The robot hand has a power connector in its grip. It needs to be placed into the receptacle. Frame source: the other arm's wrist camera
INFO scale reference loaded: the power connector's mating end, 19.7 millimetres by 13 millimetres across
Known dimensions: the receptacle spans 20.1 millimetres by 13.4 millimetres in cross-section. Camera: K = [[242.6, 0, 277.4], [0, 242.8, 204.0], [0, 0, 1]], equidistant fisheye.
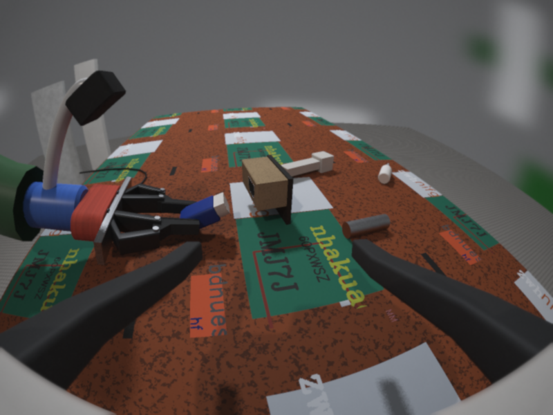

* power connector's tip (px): (226, 203)
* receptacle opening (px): (251, 188)
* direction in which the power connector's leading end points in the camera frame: [0.93, -0.38, 0.03]
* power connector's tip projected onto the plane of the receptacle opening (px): (255, 198)

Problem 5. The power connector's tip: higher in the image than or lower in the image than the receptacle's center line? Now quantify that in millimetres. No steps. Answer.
lower, 10.1 mm

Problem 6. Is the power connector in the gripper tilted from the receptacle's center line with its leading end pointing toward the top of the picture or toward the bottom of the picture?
up

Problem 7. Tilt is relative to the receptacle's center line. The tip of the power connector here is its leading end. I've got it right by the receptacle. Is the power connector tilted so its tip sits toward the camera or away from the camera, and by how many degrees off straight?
Tip toward the camera, 15°

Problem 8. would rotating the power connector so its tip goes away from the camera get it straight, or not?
yes

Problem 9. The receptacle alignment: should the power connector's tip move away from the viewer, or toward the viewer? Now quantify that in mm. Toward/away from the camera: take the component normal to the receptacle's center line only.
Can't tell exactly from this view: probably between 5.0 mm toward and 14.0 mm away. A closer look or another angle would help.
